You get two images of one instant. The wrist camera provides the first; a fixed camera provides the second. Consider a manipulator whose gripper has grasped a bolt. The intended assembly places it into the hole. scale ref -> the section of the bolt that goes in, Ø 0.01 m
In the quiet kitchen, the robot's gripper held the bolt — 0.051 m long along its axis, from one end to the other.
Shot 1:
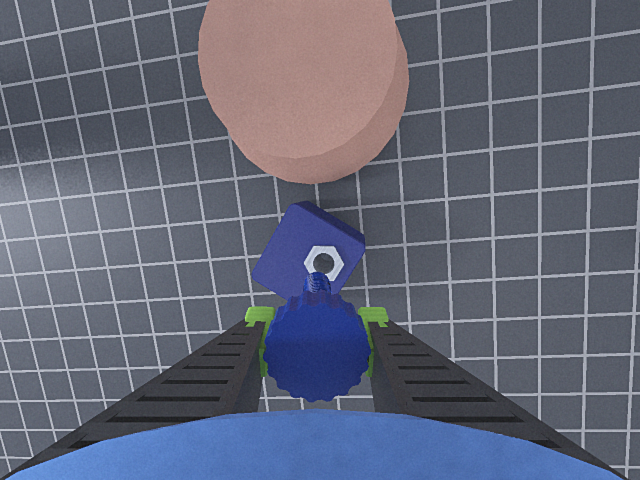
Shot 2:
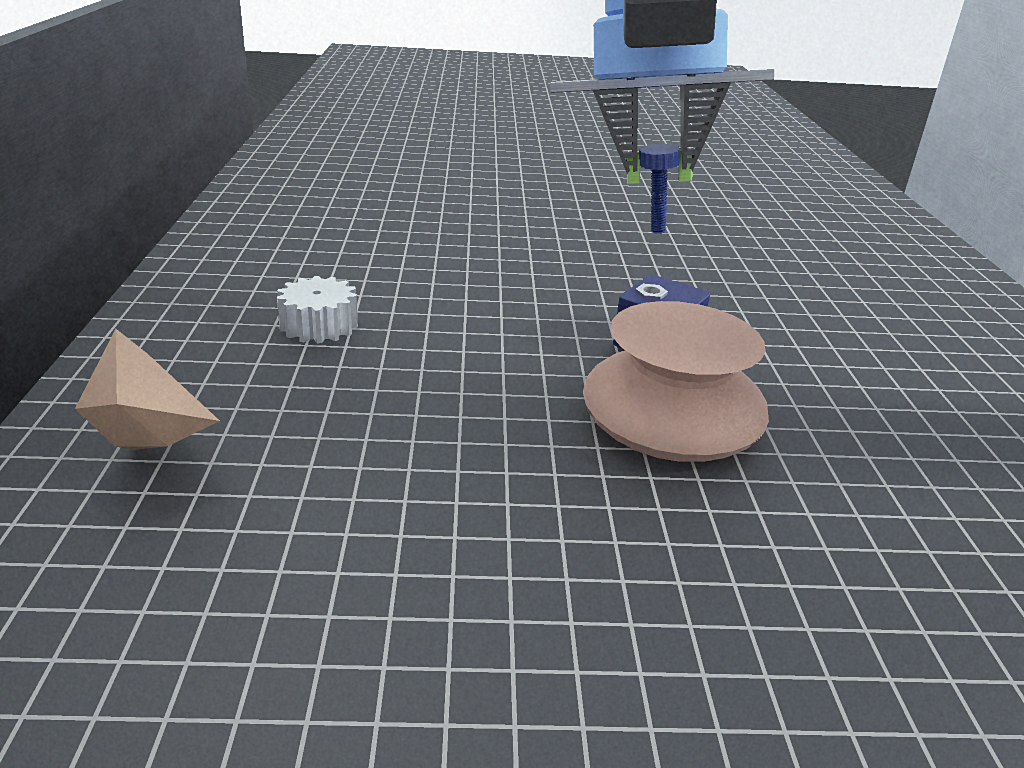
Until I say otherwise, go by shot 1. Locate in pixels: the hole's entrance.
(323, 263)

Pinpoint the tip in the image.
(317, 283)

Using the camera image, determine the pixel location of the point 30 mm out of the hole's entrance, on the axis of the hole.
(315, 280)

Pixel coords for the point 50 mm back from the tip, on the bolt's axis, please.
(316, 351)

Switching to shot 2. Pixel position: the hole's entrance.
(651, 290)

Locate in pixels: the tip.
(658, 231)

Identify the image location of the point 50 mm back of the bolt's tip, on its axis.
(659, 150)

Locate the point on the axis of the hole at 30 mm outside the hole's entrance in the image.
(658, 246)

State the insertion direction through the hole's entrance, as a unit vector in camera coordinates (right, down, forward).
[-0.06, 0.85, 0.52]

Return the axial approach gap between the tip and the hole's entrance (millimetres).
41.2 mm

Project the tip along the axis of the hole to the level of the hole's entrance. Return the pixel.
(648, 291)

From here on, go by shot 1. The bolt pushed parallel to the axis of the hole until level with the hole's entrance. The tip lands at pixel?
(327, 259)

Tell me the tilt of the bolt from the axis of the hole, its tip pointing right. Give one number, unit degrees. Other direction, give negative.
-8

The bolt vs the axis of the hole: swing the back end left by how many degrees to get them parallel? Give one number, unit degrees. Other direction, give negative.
8

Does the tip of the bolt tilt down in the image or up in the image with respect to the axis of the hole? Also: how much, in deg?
up, 1°

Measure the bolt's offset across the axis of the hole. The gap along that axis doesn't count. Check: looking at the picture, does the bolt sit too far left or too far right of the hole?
Too far right

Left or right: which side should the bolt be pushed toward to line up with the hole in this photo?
left

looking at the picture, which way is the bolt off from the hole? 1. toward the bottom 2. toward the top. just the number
2

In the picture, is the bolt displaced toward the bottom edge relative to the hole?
No

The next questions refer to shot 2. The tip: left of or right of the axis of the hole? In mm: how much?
left, 1.8 mm

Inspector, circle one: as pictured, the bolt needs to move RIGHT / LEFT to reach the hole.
Right

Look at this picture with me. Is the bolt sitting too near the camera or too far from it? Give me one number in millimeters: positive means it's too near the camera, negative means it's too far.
+2.5 mm

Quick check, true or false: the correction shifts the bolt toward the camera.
False
